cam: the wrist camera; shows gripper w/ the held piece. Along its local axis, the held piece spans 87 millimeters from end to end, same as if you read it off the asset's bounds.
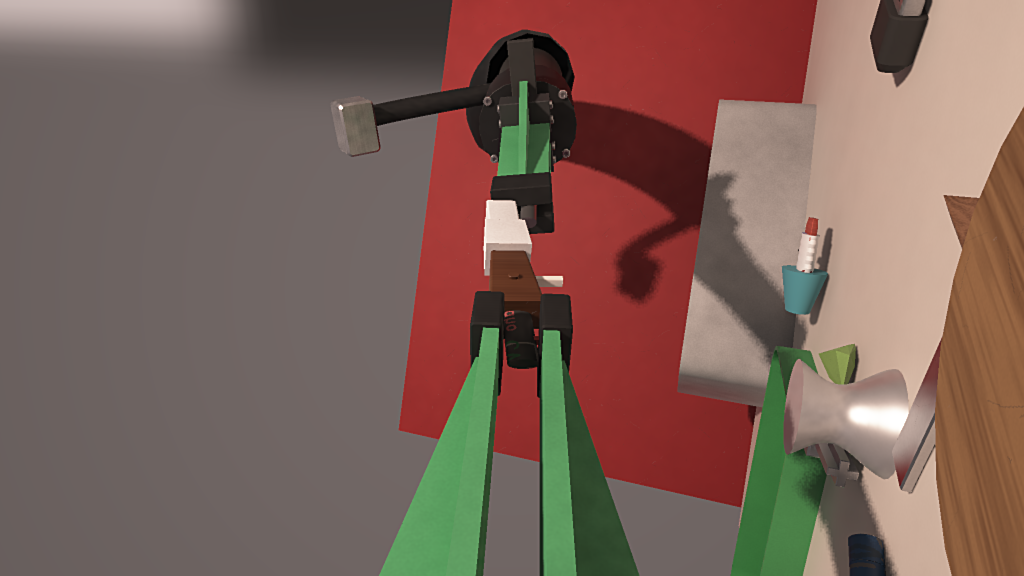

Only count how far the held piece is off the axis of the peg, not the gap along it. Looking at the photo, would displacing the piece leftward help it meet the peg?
No
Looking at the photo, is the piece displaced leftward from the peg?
Yes
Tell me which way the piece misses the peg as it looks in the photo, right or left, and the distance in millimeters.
Left, 11 millimeters
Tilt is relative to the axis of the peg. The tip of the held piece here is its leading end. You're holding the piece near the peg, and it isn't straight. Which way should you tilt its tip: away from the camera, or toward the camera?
away
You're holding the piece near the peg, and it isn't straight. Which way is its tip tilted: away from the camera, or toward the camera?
toward
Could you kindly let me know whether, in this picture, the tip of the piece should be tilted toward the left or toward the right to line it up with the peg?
The tip should be tilted toward the right.
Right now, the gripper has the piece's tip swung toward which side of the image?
Left
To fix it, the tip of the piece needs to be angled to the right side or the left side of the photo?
It needs to be angled to the right side.
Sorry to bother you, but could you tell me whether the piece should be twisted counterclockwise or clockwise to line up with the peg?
Counterclockwise
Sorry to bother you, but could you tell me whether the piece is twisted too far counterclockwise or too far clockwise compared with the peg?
Clockwise
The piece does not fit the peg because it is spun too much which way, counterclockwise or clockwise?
clockwise
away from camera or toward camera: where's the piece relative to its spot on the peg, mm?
toward camera, 7 mm
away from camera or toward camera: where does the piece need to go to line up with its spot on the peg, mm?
away from camera, 7 mm
